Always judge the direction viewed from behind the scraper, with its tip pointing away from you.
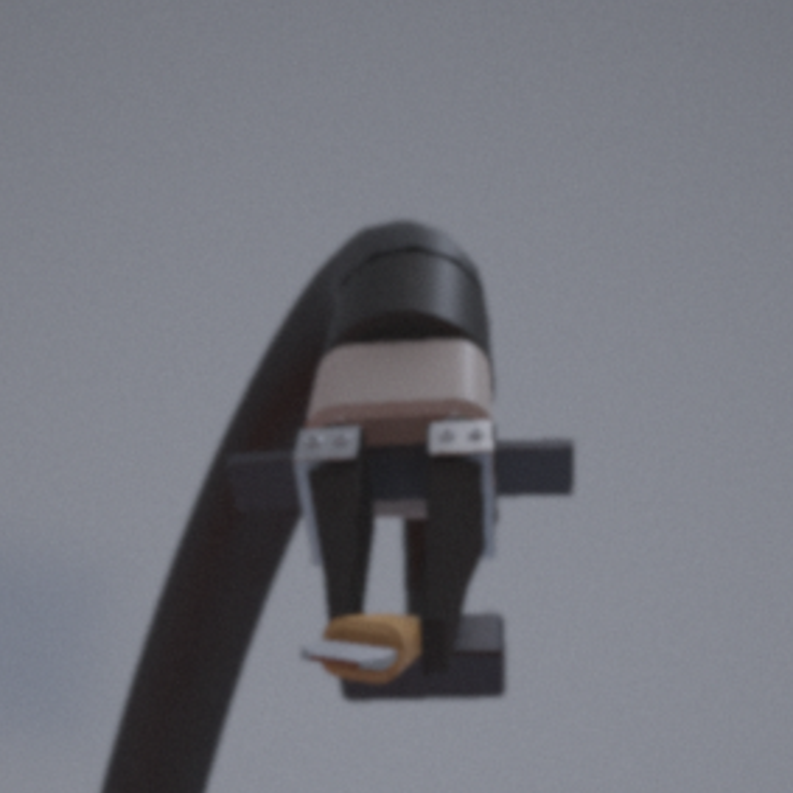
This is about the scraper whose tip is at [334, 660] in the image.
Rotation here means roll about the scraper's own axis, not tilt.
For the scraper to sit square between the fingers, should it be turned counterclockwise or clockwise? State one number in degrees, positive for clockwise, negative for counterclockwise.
+10
